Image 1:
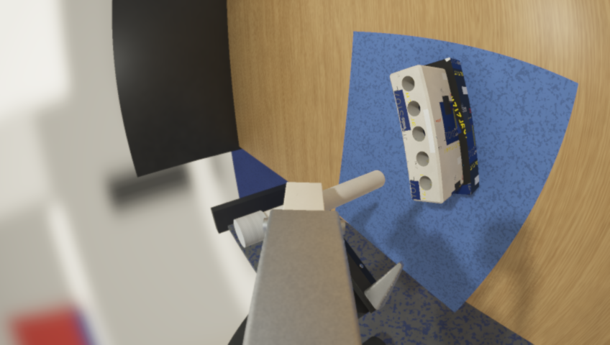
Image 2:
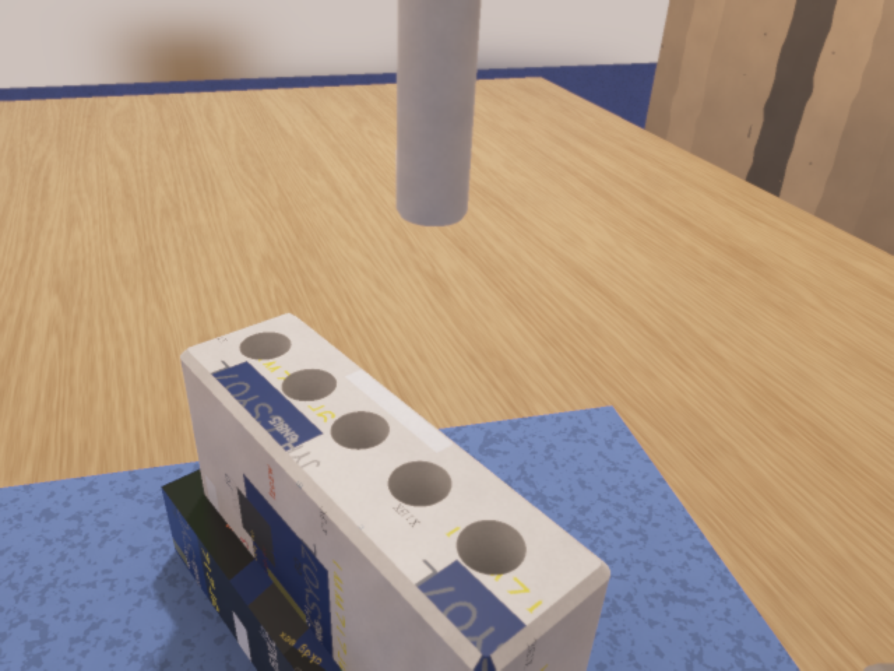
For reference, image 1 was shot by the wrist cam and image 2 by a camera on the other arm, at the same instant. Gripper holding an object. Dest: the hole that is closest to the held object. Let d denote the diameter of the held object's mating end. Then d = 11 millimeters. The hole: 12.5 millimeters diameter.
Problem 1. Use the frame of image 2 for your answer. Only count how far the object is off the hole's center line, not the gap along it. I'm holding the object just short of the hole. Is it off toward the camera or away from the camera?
It's off away from the camera.
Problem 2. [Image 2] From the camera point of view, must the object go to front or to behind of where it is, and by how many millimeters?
To front, 0.7 mm
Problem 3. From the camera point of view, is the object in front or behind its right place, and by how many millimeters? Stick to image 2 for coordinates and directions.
Behind, 0.7 mm
